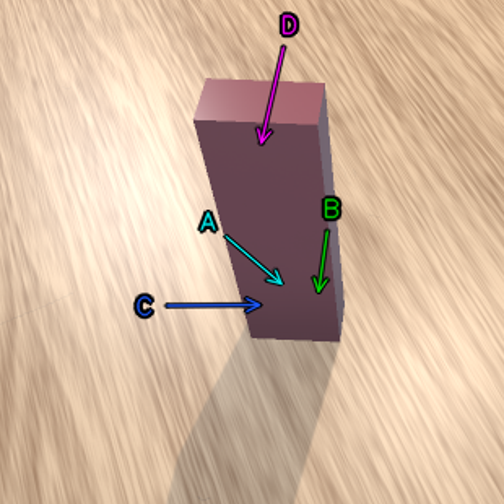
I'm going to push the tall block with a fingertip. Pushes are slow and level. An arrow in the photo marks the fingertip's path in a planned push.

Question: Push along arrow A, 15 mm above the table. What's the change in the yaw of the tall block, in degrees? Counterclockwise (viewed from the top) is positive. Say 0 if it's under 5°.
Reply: 21
